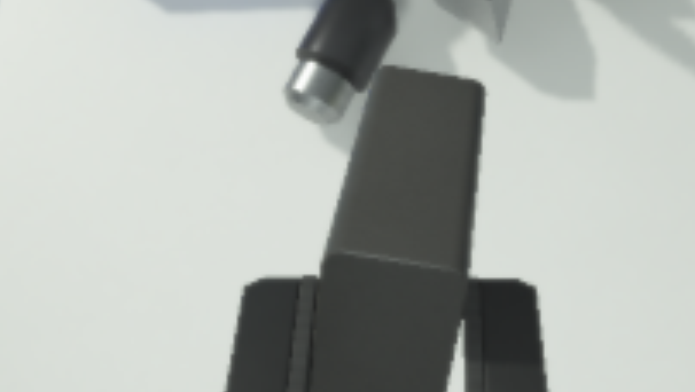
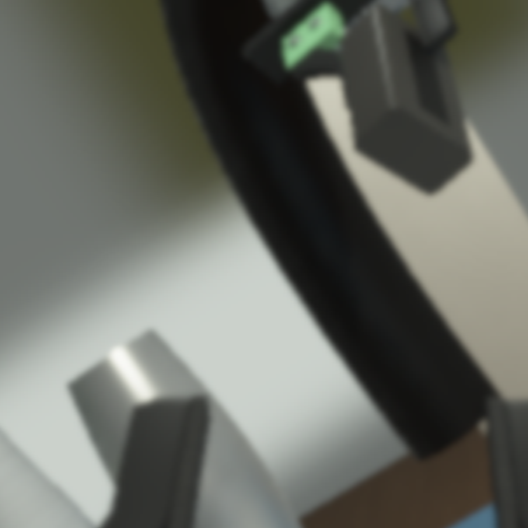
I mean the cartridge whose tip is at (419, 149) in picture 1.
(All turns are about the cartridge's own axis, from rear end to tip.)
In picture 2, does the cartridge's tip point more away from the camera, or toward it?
Toward

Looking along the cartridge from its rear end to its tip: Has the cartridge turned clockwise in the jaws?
Yes

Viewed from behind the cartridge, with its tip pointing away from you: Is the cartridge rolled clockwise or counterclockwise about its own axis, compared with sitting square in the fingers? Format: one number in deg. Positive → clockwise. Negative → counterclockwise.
8

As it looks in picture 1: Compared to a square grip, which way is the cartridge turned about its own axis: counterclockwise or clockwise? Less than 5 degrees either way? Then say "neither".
Clockwise

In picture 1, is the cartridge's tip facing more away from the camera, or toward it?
Away
